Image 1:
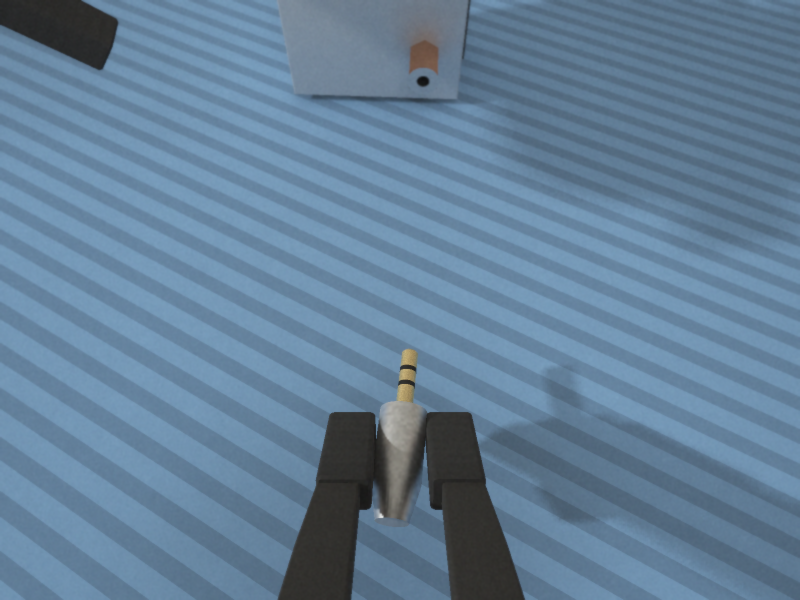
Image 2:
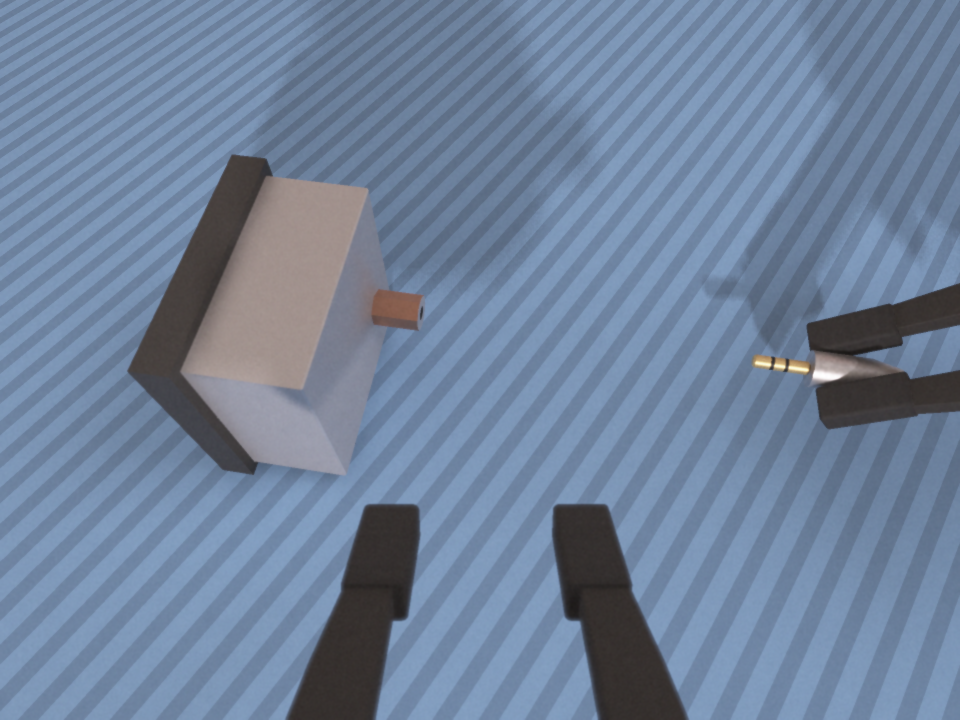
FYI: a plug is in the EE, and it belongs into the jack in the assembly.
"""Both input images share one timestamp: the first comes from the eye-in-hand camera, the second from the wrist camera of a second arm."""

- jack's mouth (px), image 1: (423, 81)
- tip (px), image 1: (410, 351)
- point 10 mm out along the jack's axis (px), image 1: (422, 104)
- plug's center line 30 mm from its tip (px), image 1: (395, 491)
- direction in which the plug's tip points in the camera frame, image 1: [0.11, -0.80, 0.58]
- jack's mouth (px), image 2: (421, 313)
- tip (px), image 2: (752, 360)
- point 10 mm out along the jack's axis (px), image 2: (457, 317)
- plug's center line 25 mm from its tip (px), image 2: (855, 375)
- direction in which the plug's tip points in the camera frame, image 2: [-0.97, -0.15, 0.19]
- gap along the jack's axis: 88.9 mm
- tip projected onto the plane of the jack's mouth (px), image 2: (420, 315)
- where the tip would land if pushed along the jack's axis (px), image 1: (420, 81)
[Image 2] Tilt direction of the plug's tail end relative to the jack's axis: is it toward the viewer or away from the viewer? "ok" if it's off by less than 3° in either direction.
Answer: toward
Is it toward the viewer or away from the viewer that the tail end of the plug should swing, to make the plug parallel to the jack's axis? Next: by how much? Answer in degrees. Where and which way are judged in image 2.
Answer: away, 6°
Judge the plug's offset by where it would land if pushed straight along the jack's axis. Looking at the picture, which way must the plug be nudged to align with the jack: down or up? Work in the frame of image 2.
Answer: Up
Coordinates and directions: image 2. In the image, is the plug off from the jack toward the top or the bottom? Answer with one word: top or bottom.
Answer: bottom
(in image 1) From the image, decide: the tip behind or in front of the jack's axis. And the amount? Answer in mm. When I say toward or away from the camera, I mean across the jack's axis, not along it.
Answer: 0.0 mm
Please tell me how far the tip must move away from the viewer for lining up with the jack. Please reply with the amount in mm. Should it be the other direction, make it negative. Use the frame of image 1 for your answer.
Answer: 0.0
